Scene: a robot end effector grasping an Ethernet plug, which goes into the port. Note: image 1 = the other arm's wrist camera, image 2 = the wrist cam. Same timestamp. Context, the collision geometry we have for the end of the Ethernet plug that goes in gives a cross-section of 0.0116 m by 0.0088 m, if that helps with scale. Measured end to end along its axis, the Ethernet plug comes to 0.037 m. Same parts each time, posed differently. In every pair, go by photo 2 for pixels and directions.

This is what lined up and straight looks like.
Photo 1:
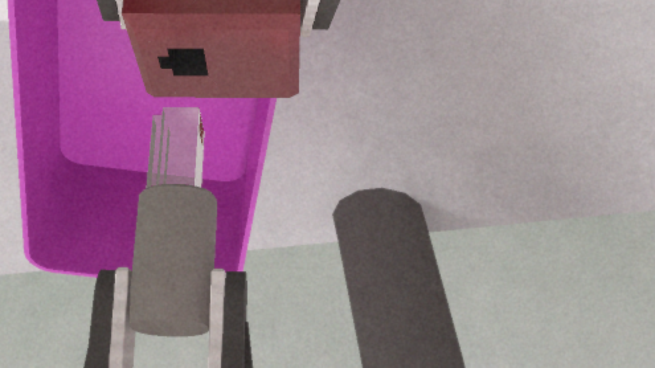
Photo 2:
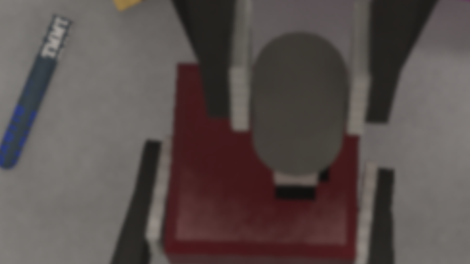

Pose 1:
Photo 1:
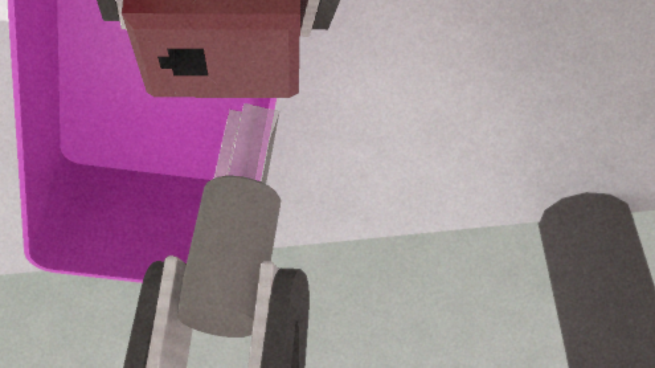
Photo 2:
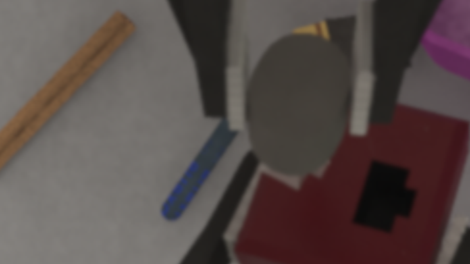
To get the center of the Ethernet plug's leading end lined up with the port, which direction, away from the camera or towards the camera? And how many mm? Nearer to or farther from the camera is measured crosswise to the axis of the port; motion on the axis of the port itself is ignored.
towards, 6 mm
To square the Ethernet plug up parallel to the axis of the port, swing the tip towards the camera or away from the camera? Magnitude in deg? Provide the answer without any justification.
towards, 10°
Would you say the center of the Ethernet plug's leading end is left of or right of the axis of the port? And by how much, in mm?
left, 12 mm
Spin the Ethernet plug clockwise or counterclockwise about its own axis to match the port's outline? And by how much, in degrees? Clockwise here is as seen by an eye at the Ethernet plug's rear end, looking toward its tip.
counterclockwise, 10°
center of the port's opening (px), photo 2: (381, 195)
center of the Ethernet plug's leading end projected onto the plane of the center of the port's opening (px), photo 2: (304, 177)
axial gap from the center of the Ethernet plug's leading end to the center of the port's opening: 12 mm

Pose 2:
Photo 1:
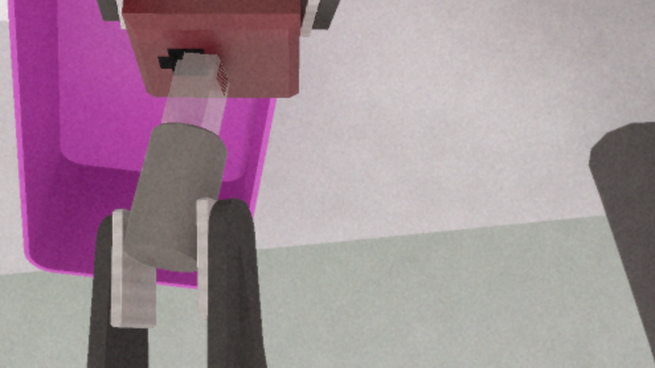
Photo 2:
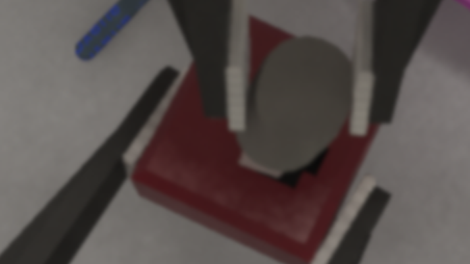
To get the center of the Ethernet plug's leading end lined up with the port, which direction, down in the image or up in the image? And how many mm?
down, 1 mm
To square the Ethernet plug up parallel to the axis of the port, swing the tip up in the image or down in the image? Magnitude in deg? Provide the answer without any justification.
down, 4°
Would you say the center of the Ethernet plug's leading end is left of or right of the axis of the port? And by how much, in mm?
left, 4 mm
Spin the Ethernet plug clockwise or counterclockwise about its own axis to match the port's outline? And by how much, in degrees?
clockwise, 8°
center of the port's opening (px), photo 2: (291, 147)
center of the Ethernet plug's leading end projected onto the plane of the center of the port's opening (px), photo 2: (269, 138)
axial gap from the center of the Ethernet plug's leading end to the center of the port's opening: 1 mm

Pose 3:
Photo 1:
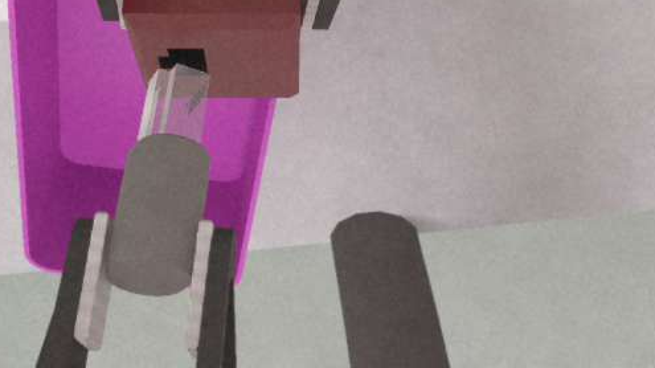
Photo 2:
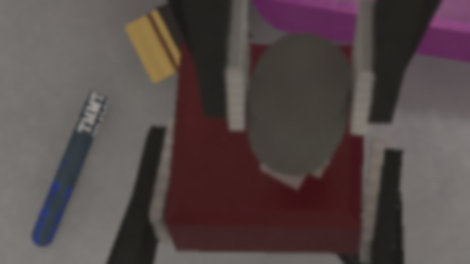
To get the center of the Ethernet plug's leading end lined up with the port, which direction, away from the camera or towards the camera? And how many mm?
away, 5 mm
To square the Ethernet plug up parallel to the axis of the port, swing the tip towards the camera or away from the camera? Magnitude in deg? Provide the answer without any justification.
towards, 9°
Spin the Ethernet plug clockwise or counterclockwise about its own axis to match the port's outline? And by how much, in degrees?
counterclockwise, 27°
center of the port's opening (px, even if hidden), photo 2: (299, 136)
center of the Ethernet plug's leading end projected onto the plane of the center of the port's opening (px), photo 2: (299, 164)
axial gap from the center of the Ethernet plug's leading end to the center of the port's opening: 7 mm

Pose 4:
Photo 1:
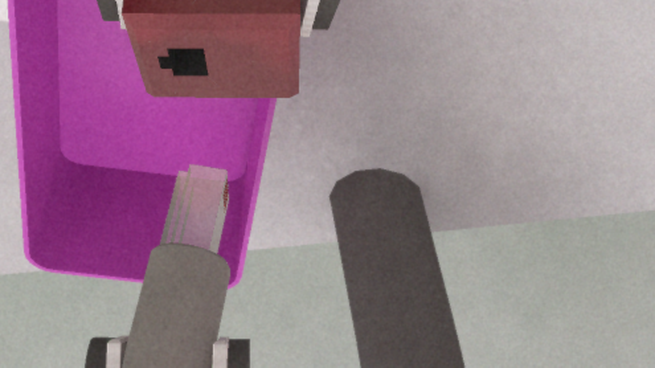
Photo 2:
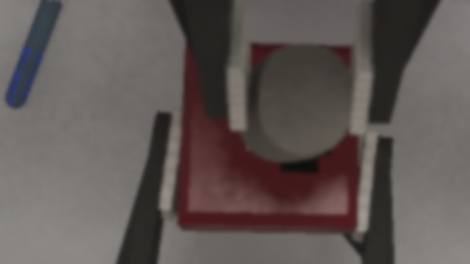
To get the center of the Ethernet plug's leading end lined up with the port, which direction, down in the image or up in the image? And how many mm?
0 mm
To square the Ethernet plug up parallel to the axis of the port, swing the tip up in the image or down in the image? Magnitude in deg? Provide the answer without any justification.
down, 6°
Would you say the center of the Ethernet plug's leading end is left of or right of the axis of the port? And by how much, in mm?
left, 5 mm
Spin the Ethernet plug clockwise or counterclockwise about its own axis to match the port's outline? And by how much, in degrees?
counterclockwise, 1°
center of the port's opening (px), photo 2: (300, 139)
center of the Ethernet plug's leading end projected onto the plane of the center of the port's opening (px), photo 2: (269, 138)
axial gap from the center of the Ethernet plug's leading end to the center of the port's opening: 24 mm

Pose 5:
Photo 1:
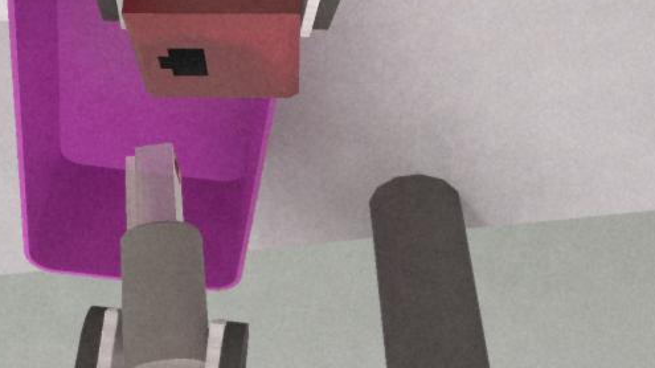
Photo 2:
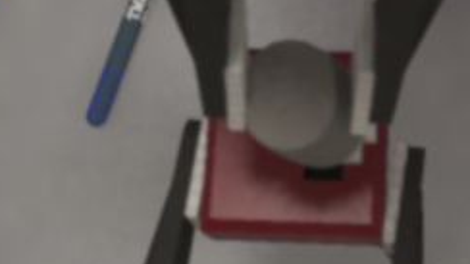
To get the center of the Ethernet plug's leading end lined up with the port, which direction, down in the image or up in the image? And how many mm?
0 mm
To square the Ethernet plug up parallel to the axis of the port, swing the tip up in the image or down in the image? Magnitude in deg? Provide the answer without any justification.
down, 4°
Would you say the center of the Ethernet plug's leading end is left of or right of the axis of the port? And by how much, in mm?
right, 4 mm
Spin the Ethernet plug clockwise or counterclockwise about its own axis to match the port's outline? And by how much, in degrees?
clockwise, 1°
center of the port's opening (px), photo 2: (324, 147)
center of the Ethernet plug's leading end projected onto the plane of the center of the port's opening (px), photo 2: (348, 149)
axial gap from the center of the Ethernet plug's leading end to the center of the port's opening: 20 mm
